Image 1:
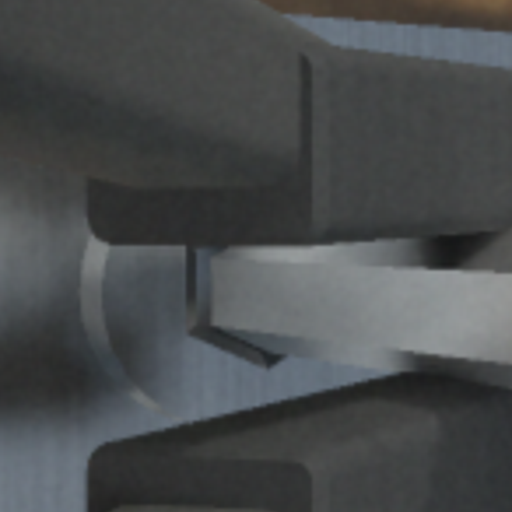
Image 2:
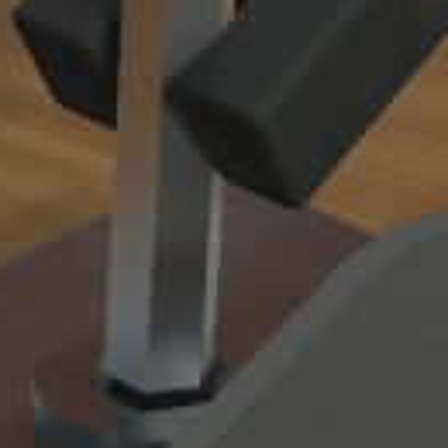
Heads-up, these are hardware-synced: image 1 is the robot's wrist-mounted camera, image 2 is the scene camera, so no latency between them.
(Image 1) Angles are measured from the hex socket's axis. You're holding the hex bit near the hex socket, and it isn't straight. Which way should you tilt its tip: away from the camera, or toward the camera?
toward
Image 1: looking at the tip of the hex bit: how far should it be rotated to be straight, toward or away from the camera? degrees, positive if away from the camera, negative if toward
-2°
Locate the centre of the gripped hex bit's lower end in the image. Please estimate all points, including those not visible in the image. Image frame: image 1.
(269, 287)
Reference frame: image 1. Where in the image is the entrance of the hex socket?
(267, 283)
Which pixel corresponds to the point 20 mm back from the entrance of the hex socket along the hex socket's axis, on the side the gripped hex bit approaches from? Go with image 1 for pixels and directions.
(405, 299)
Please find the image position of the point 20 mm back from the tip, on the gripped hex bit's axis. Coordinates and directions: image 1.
(398, 297)
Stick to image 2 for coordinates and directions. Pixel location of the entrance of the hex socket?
(160, 375)
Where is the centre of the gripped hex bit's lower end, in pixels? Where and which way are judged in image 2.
(158, 371)
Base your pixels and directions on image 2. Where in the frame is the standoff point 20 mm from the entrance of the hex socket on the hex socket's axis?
(163, 173)
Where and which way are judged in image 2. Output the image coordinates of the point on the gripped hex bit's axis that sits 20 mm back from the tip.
(169, 168)
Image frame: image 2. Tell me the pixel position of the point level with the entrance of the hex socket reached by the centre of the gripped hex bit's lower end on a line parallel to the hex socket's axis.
(158, 374)
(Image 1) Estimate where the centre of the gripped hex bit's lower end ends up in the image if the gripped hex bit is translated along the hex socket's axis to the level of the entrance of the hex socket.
(267, 287)
